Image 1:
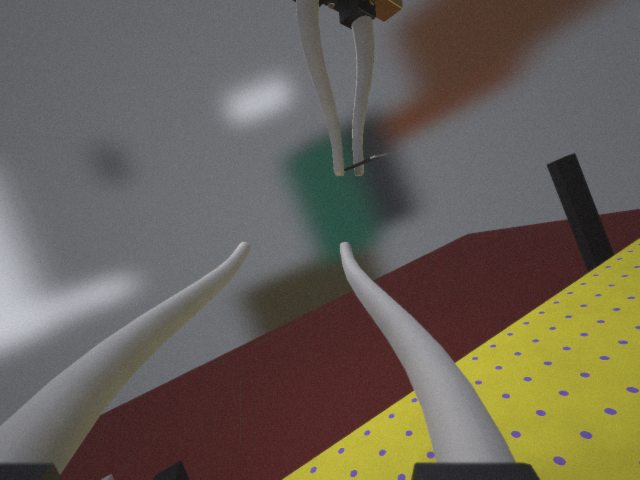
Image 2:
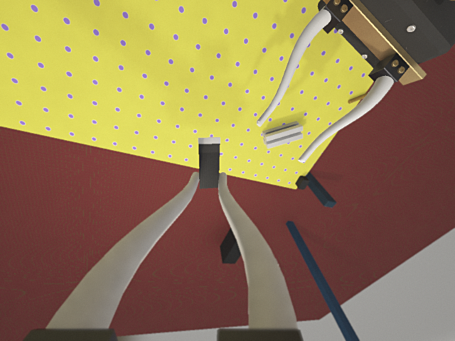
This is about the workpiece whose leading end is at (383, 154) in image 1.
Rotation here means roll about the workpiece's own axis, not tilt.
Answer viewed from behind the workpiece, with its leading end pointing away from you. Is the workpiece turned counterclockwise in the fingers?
No
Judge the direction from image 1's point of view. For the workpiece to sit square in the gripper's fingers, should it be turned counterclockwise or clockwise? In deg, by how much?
Clockwise, 10 degrees
